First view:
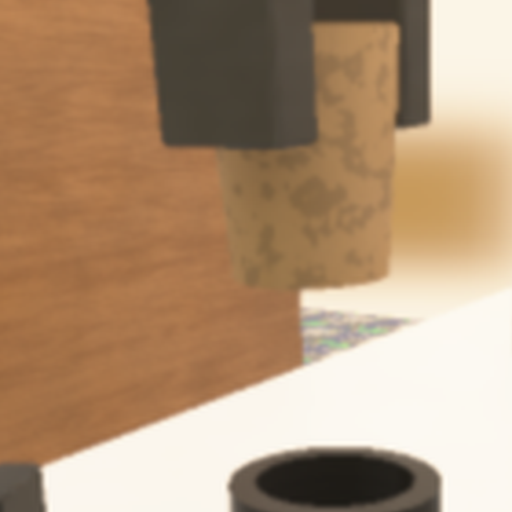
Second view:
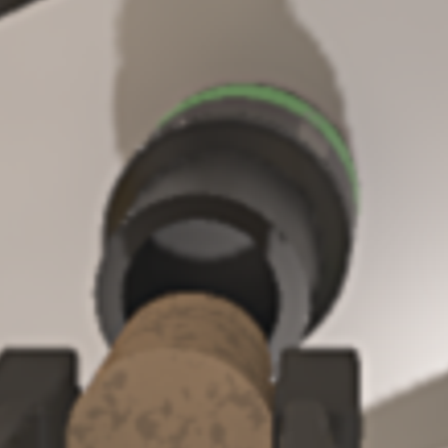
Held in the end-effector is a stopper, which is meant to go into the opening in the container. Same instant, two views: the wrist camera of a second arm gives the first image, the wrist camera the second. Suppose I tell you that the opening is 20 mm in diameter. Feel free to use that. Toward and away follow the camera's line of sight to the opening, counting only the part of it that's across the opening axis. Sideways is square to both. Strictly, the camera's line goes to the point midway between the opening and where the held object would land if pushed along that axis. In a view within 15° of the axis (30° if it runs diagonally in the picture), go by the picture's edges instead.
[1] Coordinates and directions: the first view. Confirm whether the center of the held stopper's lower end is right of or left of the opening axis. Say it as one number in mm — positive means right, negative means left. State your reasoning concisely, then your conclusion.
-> Leading end at (311, 274), opening at (335, 478)
Gap along the axis ≈ 25.3 mm
Pushed straight in, it lands at (317, 482)
Its miss has a component of 18.4 px left
Scale that way ≈ 8.08 px/mm
Offset = 18.4 / 8.08 = 2.3 mm
=> -2.3
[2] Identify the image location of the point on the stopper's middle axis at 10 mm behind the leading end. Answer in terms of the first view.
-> (307, 183)
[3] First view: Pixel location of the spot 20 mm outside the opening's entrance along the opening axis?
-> (332, 318)
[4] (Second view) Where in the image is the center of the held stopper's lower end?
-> (192, 372)
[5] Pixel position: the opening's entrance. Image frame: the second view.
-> (200, 300)
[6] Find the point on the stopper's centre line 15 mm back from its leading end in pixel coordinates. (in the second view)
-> (181, 416)
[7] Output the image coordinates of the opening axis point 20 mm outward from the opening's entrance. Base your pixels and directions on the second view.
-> (180, 346)
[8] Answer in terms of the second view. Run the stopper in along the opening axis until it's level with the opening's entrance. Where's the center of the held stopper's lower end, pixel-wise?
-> (217, 312)
